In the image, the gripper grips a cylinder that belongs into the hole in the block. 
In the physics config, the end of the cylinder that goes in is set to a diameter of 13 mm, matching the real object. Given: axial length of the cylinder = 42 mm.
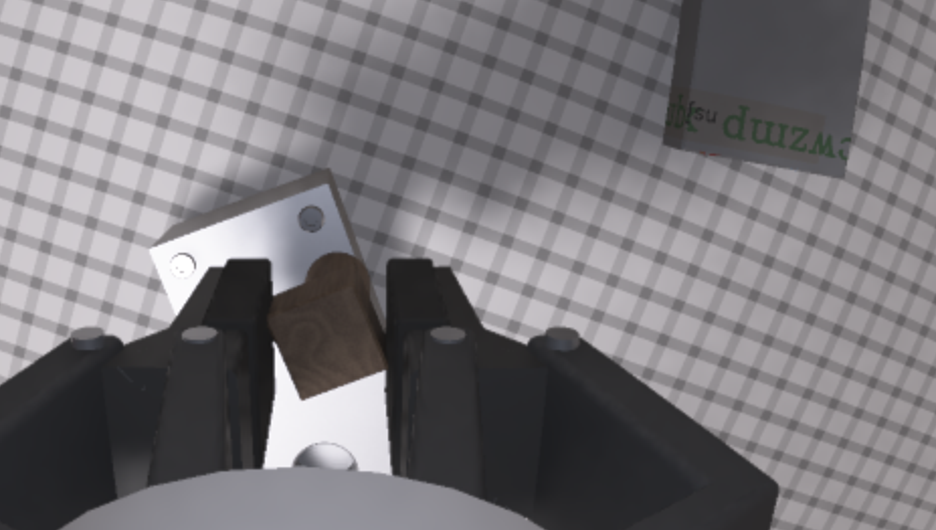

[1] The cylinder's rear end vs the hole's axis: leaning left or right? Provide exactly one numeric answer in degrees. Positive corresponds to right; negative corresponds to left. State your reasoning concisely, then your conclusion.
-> Tip at (338, 281)
30 mm back along its center line: (330, 322)
If it were straight, that would be at (336, 324)
The difference has a component of 6.5 px left
At about 5.83 px/mm, that's 6.5 / 5.83 = 1.1 mm
Its rear end leans asin(1.1 / 30) = 2° that way, so its tip points right
Final answer: -2
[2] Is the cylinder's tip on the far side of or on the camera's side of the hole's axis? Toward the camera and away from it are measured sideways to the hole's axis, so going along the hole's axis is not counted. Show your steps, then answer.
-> Tip at (338, 281), hole at (324, 473)
Gap along the axis ≈ 0.3 mm
Pushed straight in, it lands at (338, 281)
Its miss has a component of 192.6 px towards the camera
Scale that way ≈ 4.47 px/mm
Offset = 192.6 / 4.47 = 43.1 mm
Final answer: camera's side
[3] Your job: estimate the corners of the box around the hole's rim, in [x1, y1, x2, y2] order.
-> [293, 444, 356, 500]
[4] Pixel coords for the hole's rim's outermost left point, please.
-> (293, 471)
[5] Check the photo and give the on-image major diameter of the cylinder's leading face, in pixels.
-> 50 px
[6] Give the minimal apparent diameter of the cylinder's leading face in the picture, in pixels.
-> 48 px
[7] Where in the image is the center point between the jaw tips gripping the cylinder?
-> (329, 328)
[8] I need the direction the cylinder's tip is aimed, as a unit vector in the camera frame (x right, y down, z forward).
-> [0.03, -0.26, 0.97]
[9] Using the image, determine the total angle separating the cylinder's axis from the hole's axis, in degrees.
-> 2°
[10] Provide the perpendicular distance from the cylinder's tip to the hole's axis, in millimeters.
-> 43.1 mm
